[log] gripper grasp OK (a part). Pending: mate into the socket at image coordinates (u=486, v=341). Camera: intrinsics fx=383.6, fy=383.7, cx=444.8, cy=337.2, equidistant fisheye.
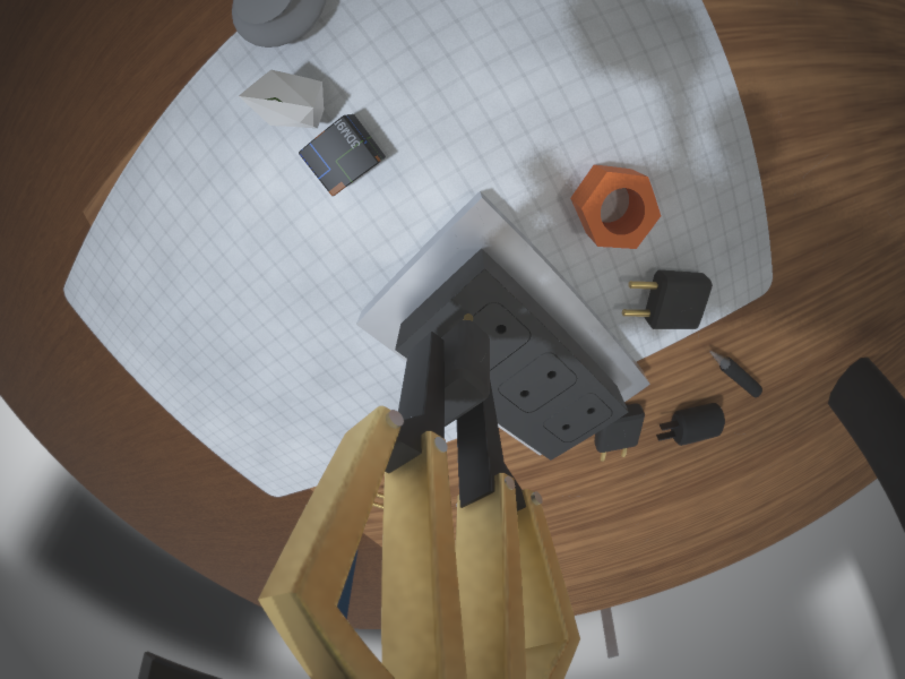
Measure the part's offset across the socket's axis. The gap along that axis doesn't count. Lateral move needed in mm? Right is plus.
15 mm
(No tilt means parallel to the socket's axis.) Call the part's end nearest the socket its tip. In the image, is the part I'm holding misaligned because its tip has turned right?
Yes
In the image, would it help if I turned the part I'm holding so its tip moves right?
No
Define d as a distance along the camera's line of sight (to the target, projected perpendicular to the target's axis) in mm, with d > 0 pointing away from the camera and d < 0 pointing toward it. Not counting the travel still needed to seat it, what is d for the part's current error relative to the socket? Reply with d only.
-10
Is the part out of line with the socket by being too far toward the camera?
Yes
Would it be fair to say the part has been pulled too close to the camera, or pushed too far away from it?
pulled
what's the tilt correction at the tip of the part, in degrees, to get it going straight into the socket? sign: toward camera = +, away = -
+4°
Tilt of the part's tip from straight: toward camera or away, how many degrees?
Away, 4°
